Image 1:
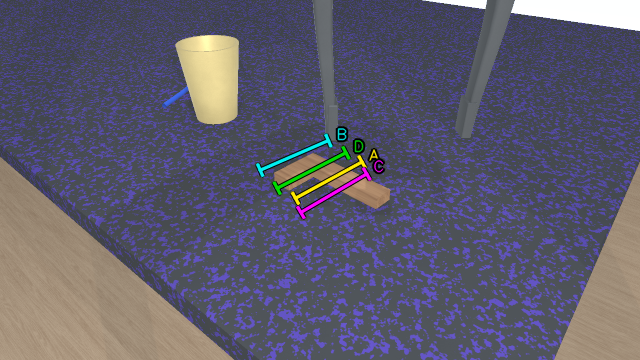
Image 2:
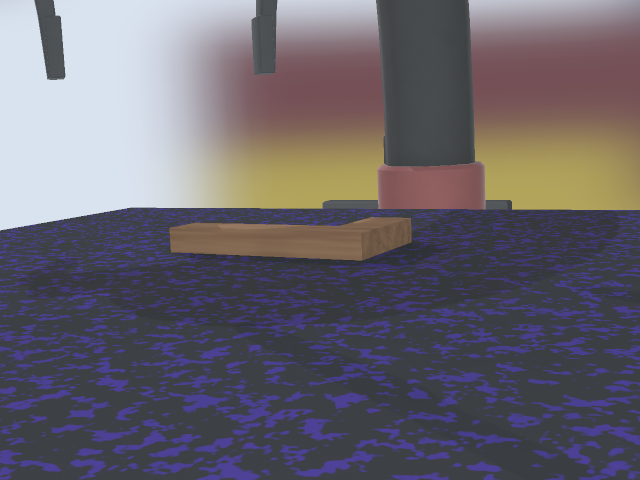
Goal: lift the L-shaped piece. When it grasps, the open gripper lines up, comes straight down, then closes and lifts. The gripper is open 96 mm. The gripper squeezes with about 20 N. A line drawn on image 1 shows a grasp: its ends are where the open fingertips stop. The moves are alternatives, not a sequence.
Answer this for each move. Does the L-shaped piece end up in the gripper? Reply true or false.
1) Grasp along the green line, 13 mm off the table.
false
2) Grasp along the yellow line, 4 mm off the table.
true
